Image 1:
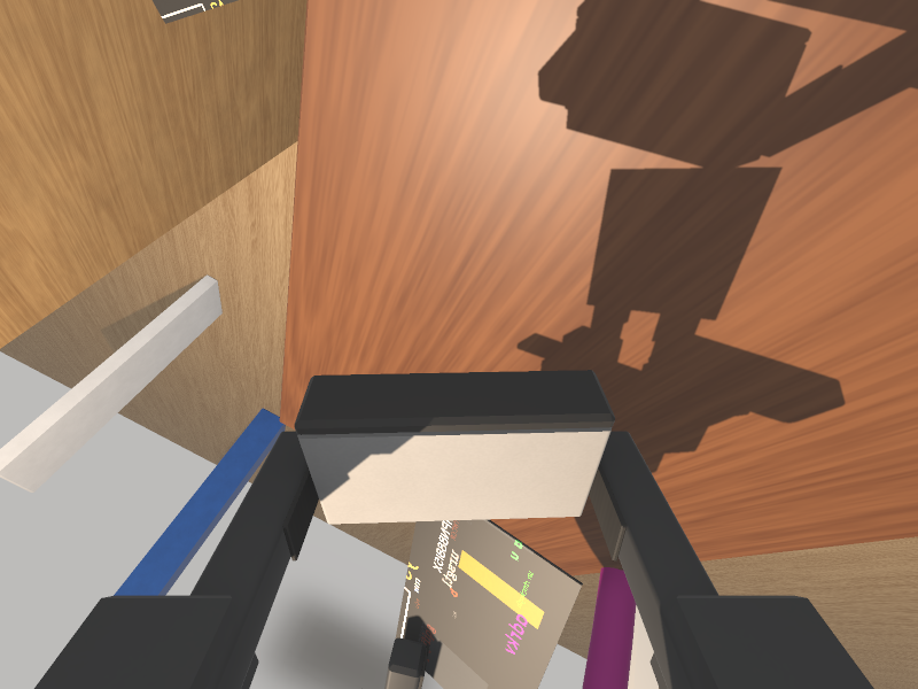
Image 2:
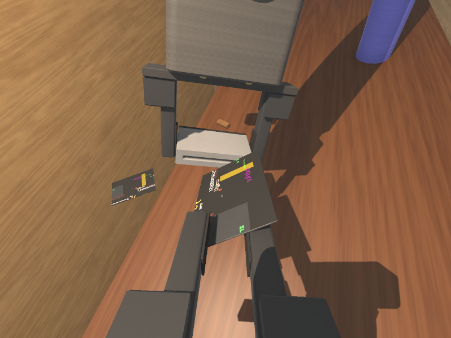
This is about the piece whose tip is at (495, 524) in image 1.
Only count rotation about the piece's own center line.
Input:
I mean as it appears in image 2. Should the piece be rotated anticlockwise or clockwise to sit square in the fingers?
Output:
clockwise

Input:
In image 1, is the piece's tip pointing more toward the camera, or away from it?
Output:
toward

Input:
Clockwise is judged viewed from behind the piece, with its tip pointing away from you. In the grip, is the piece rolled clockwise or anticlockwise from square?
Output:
anticlockwise
